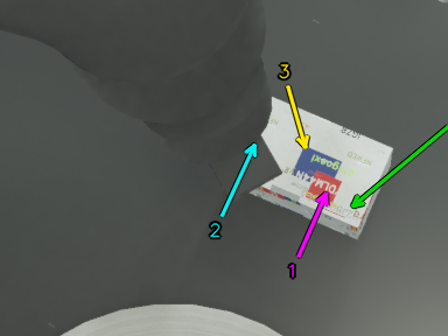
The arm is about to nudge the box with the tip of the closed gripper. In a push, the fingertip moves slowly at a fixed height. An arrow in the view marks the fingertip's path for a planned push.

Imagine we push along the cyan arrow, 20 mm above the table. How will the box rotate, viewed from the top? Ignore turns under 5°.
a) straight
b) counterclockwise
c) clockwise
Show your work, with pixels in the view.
The push goes from (222, 215) to (254, 145).
In the view, it goes mostly up.
The center of mass is at (309, 167).
The push's line passes left of the center of mass.
Pushing up, left of the center of mass, turns it clockwise.
Answer: c
